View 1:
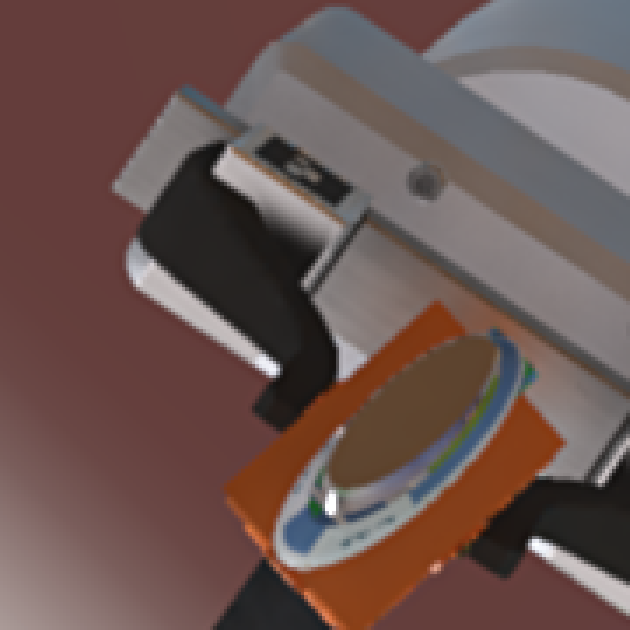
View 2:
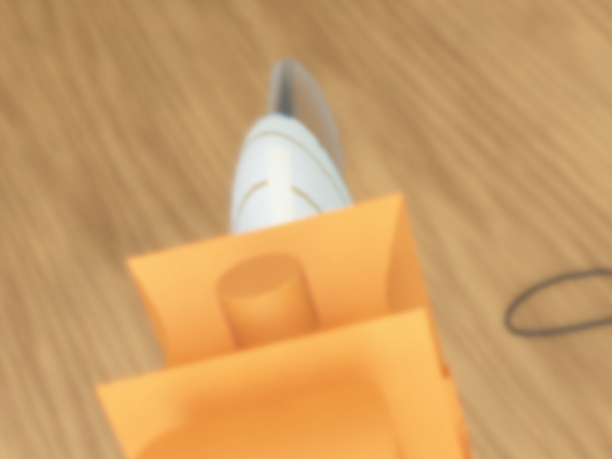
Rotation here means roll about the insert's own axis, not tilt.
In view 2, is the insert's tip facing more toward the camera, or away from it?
Away

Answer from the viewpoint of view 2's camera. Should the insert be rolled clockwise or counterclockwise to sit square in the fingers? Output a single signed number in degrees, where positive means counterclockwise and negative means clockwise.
-14.3

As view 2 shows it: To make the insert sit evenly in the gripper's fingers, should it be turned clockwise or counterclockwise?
Clockwise

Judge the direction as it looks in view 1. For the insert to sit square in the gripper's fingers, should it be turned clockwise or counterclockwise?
Counterclockwise

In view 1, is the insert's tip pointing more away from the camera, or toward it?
Toward
